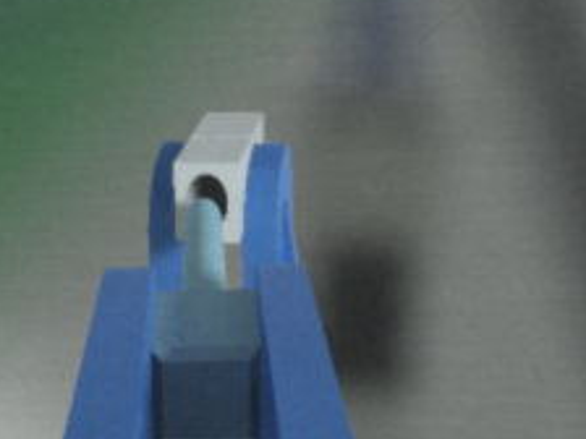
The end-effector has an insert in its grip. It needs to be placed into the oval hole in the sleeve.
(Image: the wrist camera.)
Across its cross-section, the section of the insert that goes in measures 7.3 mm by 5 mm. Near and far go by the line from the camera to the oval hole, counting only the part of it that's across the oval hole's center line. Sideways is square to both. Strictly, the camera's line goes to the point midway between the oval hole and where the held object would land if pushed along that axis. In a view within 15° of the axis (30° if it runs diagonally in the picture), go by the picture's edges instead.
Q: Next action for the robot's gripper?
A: Tilt the insert's tail end 8° left and 4° to the far side, pivoting on its tip. Shift the insert 0.0009 m left and 0.0019 m to the near side. Then push it straight in.
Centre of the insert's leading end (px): (203, 224)
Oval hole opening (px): (206, 202)
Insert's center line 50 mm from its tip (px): (206, 387)
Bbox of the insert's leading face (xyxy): [184, 198, 221, 250]
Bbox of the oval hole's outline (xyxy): [185, 173, 228, 231]
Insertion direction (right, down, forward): [0.18, -0.40, 0.90]
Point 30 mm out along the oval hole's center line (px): (165, 282)
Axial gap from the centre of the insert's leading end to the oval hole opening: 0.0030 m
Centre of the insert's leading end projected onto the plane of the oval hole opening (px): (206, 217)
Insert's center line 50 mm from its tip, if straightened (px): (122, 387)
